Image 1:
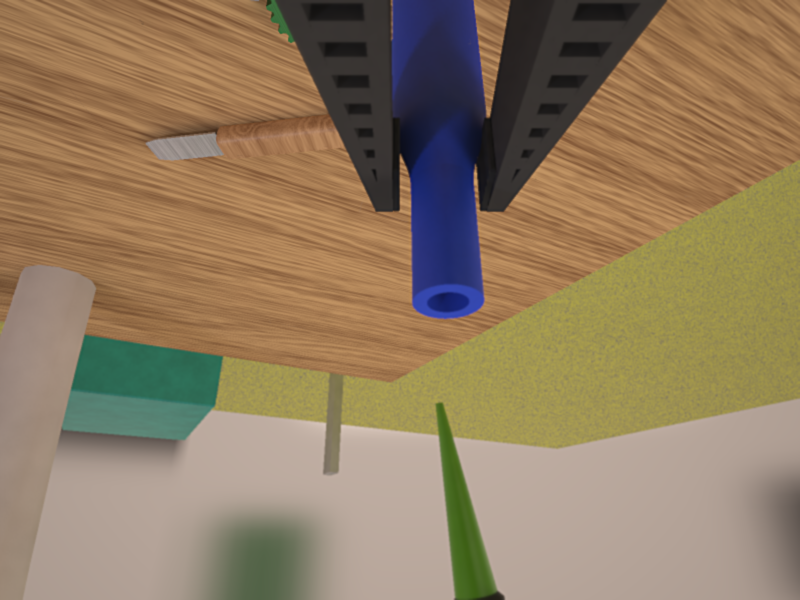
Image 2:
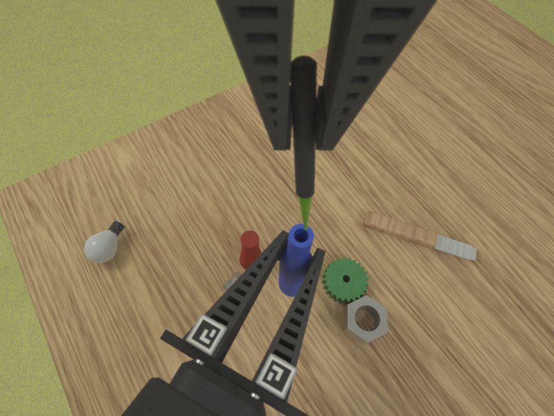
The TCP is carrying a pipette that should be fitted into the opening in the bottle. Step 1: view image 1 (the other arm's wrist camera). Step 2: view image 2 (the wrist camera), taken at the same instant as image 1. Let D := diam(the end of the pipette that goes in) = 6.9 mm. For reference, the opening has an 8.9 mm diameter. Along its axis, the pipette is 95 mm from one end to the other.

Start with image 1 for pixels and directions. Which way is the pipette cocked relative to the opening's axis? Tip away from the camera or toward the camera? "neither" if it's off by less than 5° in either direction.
toward

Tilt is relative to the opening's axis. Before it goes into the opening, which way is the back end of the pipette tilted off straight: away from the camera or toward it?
The back end is tilted 9.4° away from the camera.

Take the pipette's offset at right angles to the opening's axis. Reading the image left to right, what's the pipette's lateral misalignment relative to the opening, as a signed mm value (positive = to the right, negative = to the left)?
-2.6 mm

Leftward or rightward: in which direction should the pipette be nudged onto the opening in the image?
Rightward

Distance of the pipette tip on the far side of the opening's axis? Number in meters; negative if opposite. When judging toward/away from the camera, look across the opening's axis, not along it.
-0.0045

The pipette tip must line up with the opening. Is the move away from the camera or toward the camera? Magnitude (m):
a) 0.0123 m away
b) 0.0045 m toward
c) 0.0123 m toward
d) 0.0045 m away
d
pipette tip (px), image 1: (439, 403)
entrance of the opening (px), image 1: (448, 302)
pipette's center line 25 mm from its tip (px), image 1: (468, 556)
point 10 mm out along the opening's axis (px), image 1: (450, 346)
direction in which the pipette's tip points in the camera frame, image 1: [-0.17, -0.93, 0.34]
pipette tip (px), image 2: (305, 229)
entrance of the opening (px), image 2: (301, 235)
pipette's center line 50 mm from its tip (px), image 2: (304, 162)
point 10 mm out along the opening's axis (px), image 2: (302, 229)
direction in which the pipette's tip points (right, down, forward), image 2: [0.07, 0.60, 0.80]
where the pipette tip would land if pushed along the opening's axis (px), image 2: (302, 243)
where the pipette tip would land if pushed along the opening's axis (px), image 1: (435, 292)
